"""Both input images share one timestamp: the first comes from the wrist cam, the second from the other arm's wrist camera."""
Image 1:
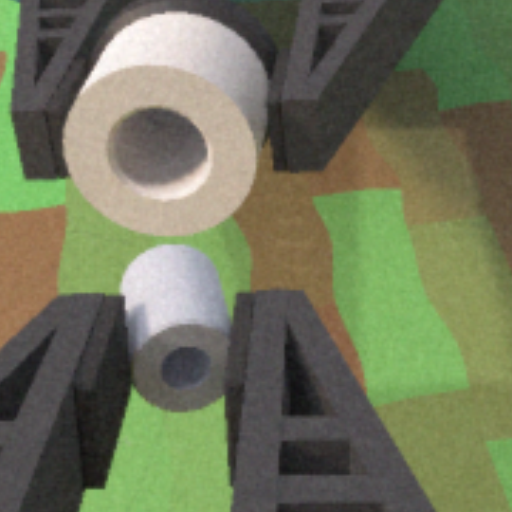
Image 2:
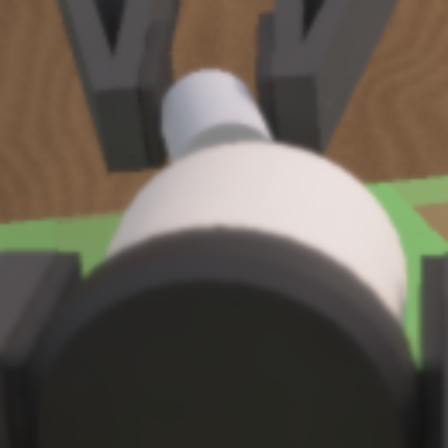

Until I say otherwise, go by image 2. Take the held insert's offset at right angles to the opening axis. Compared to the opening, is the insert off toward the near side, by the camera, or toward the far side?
Toward the far side, 3.7 mm.

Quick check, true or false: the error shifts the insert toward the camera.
False

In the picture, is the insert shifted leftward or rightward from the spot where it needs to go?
It's shifted leftward.

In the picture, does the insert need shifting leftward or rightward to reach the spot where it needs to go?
It needs shifting rightward.

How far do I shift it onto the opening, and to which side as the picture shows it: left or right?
5.9 mm to the right

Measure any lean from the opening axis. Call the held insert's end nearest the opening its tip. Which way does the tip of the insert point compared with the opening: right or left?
Right
